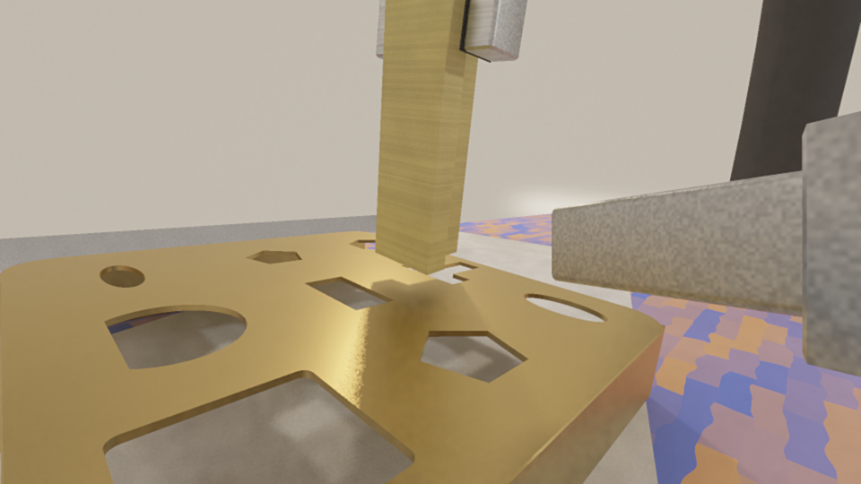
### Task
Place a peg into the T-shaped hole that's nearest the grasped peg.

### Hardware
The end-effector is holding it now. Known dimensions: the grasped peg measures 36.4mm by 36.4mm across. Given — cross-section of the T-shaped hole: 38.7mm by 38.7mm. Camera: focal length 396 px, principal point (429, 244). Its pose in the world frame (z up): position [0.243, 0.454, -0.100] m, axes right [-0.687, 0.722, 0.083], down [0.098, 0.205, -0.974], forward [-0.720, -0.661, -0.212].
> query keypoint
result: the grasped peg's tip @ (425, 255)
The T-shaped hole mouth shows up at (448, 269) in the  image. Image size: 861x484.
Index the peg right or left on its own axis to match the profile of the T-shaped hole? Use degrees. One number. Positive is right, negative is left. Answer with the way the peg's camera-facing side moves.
-1
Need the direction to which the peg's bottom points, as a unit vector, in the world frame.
[-0.08, -0.08, -0.99]
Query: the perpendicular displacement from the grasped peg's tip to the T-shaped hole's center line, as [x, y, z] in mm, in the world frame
[-23.1, -2.5, 0.0]
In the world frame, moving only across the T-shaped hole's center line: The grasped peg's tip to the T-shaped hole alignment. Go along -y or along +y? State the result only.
-y
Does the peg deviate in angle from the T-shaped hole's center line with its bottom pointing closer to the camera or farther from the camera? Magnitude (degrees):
6 deg farther
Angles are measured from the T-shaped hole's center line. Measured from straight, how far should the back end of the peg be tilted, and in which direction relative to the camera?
6°, away from the camera
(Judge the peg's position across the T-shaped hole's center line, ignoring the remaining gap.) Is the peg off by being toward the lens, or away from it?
Toward the lens, 19.1 mm.
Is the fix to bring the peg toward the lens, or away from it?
Away from the lens, 19.1 mm.
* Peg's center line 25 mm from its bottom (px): (429, 208)
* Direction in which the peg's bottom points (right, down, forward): [-0.08, 0.94, 0.32]
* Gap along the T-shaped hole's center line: 11.4 mm
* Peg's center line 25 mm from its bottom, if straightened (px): (429, 207)
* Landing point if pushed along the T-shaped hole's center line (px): (423, 276)
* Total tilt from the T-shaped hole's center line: 6 deg
